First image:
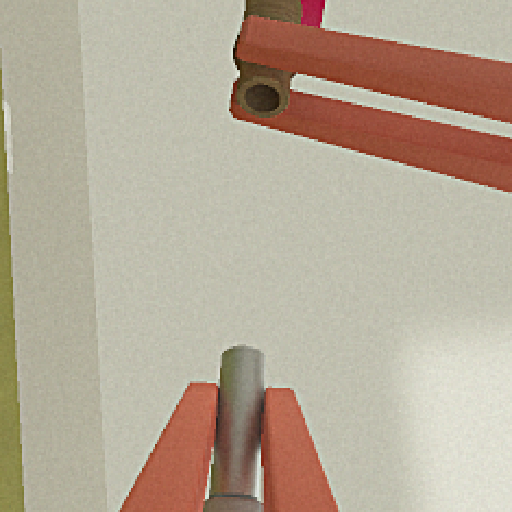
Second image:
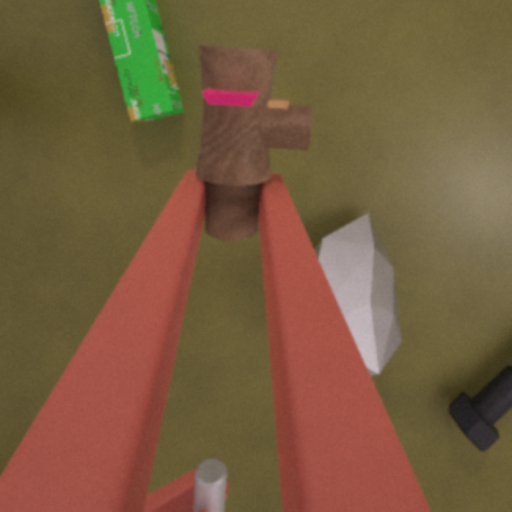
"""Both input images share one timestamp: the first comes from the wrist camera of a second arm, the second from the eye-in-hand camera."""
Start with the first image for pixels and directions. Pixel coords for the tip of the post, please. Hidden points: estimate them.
(244, 353)
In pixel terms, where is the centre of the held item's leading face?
(262, 98)
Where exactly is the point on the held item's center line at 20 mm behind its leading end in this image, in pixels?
(269, 42)
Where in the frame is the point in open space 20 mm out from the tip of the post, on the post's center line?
(250, 265)
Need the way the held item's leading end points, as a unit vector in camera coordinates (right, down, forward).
[-0.08, 0.90, -0.43]
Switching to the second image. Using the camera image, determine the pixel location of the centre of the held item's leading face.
(231, 229)
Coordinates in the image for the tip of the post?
(211, 470)
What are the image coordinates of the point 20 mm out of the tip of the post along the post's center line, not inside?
(215, 406)
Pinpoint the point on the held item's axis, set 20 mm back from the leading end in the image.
(234, 151)
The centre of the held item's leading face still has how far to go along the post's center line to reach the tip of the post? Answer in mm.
69.8 mm
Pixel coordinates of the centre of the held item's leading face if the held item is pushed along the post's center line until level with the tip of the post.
(216, 470)
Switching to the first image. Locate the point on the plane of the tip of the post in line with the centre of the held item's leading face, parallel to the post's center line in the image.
(244, 356)
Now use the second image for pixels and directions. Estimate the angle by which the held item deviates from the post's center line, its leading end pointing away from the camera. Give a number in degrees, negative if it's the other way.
2
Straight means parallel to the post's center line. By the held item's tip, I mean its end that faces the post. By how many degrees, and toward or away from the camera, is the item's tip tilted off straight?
2 degrees, away from the camera.
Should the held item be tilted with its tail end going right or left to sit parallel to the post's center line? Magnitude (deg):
1° right
